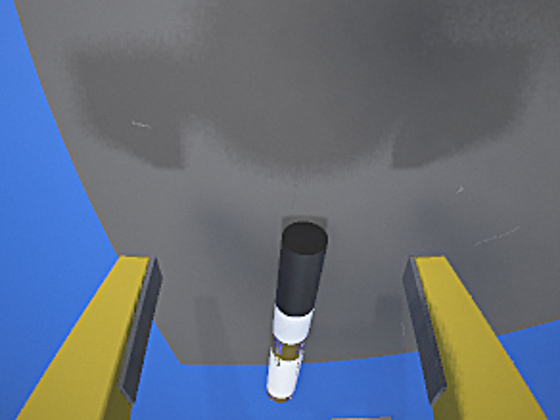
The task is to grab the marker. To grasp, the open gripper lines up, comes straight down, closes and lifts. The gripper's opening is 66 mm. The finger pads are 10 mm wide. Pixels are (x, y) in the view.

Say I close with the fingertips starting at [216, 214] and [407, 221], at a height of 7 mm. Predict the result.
The fingers miss it, and close on air.
